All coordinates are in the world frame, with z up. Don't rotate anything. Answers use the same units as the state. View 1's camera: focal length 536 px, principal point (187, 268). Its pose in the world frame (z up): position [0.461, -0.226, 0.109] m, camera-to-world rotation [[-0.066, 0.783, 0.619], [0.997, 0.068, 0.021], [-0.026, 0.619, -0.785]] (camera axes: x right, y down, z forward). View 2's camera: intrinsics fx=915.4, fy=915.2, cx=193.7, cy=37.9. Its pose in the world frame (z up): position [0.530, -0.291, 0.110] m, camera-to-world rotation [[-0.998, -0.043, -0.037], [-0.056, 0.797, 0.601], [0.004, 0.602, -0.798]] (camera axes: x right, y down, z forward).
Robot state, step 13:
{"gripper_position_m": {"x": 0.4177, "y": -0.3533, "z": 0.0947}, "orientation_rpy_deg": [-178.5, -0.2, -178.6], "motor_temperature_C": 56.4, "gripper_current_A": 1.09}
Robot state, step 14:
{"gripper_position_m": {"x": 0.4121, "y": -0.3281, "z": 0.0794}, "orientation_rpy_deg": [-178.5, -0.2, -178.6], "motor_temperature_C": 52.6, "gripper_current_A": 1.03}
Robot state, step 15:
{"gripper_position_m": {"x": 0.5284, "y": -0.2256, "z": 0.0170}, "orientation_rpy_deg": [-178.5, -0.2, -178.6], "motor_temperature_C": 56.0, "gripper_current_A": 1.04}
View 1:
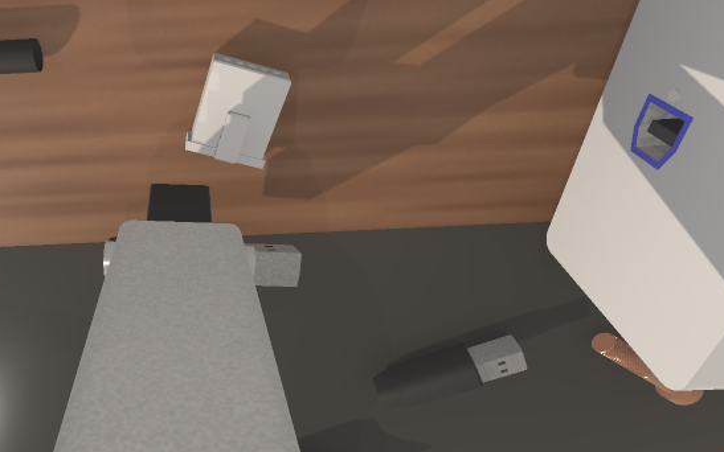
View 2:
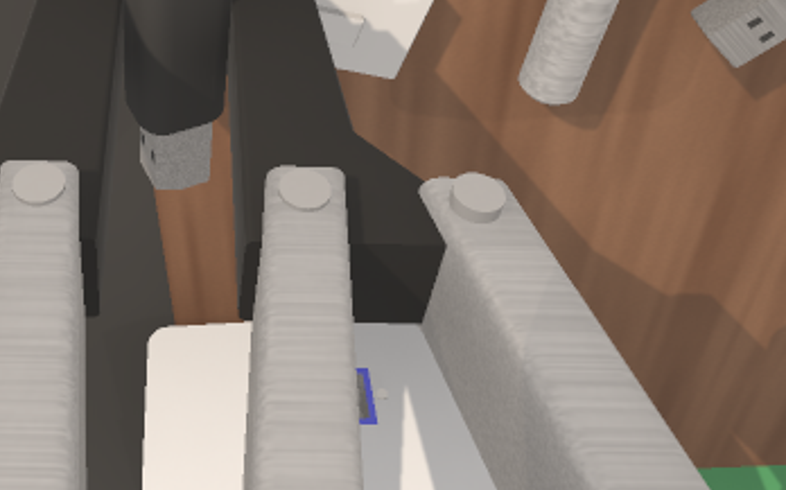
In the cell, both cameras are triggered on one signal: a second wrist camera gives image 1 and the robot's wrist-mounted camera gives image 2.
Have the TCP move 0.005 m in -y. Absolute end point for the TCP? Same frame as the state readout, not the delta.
{"x": 0.5284, "y": -0.2306, "z": 0.0170}
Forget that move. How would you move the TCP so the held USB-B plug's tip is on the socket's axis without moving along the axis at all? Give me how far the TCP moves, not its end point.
{"x": -0.0238, "y": -0.0036, "z": -0.0020}
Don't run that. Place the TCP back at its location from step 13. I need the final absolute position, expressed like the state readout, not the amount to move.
{"x": 0.4177, "y": -0.3533, "z": 0.0947}
